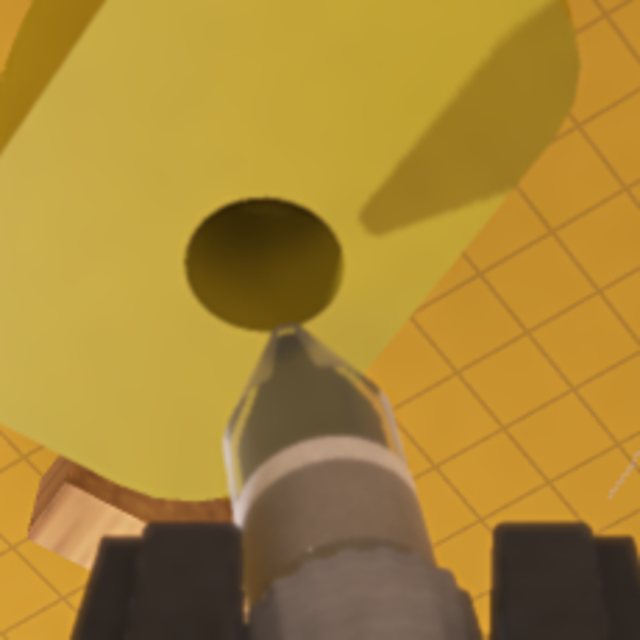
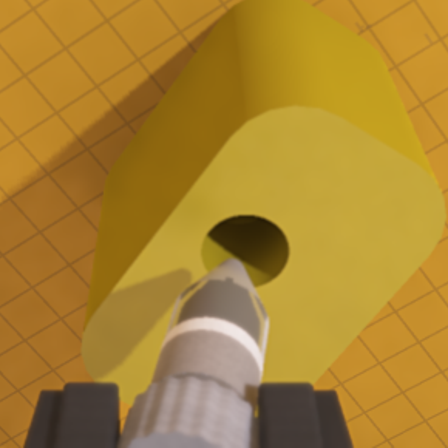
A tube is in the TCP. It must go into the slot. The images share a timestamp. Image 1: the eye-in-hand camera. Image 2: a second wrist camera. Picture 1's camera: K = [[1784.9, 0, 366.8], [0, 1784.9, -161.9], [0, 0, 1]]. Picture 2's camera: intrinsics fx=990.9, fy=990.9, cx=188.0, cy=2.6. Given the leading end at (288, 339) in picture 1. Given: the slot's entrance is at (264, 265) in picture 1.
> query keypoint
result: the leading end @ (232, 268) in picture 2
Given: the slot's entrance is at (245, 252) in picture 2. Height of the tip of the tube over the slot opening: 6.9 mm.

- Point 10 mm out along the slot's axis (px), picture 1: (257, 341)
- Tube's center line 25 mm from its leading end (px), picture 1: (339, 572)
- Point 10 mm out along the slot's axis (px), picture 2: (249, 294)
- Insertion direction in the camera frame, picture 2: [0.00, -0.36, 0.93]
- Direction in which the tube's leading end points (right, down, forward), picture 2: [0.18, -0.35, 0.92]
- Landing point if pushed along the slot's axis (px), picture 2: (230, 239)
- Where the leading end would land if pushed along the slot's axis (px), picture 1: (292, 287)
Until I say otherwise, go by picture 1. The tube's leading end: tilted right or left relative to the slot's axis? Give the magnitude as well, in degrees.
Left, 10°
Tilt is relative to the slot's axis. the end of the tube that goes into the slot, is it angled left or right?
left
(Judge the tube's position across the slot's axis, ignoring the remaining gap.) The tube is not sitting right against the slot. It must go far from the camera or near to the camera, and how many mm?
Near to the camera, by 2.0 mm.
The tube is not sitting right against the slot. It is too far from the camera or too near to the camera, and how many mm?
Too far from the camera, by 2.0 mm.
